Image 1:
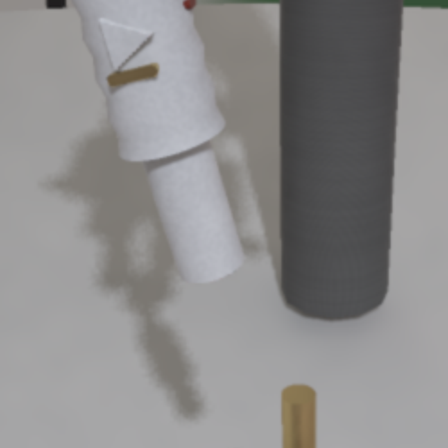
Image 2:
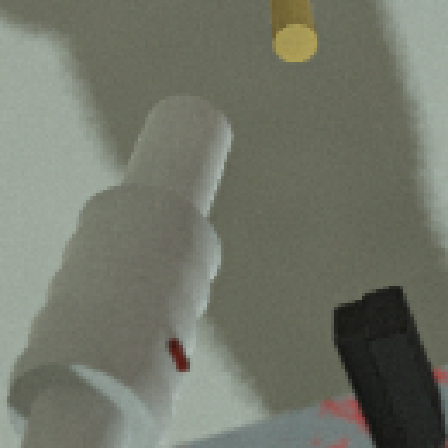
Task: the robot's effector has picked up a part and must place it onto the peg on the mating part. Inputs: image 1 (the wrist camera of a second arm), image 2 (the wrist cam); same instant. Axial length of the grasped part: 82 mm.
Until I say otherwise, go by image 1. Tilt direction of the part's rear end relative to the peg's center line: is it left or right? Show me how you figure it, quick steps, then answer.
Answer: Leading end at (212, 267)
30 mm back along its center line: (150, 67)
If it were straight, that would be at (204, 60)
The difference has a component of 53.7 px left
At about 7.76 px/mm, that's 53.7 / 7.76 = 6.9 mm
Its rear end leans asin(6.9 / 30) = 13° that way, so its leading end points right
Answer: left
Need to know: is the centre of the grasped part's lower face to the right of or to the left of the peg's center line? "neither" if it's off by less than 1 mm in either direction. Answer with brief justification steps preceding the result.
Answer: Leading end at (212, 267), peg at (298, 393)
Gap along the axis ≈ 18.5 mm
Pushed straight on, it lands at (219, 377)
Its miss has a component of 78.4 px left
Scale that way ≈ 6.73 px/mm
Offset = 78.4 / 6.73 = 11.6 mm
Answer: left
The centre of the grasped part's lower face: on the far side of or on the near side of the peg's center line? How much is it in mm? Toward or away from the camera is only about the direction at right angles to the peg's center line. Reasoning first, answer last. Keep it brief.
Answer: Image 1: leading end at (212, 267), peg at (298, 393)
Image 2: leading end at (189, 129), peg at (295, 43)
Let g be the gap along the axis, d the offset away from image 1's camera, and s the offset to the right in image 1
s ≈ -11.7 mm
In image 1 it looks 17.8 mm out along the axis: 0.82 g + 0.57 d + 0.03 s = 17.8
In image 2 it looks 7.6 mm out along the axis: 0.45 g - 0.84 d - 0.31 s = 7.6
Solving: g = 18.5 mm, d = 5.2 mm
Answer: far side, 5.2 mm
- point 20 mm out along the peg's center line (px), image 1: (297, 272)
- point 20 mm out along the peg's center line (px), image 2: (308, 126)
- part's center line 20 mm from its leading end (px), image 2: (147, 243)
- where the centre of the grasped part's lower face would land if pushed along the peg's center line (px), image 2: (188, 53)
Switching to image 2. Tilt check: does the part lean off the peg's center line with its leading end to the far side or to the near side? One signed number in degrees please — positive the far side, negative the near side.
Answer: -4
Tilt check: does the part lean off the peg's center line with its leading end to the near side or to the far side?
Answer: near side
